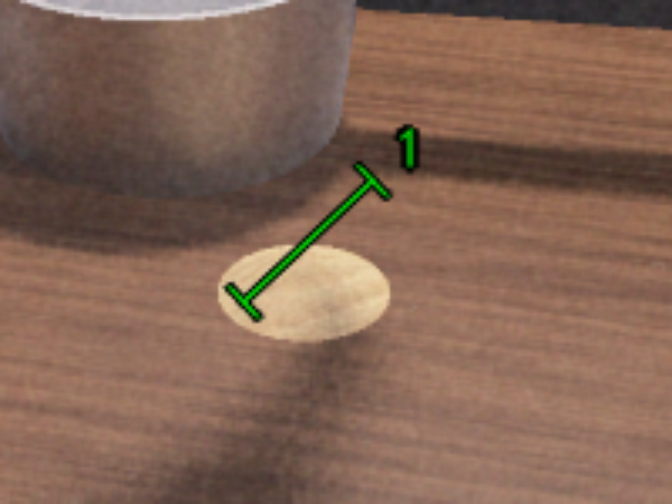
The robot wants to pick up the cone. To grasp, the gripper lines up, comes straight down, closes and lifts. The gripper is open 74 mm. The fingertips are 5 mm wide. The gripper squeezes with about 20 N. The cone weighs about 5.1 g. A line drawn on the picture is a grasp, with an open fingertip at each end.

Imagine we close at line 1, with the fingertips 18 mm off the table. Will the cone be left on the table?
Yes
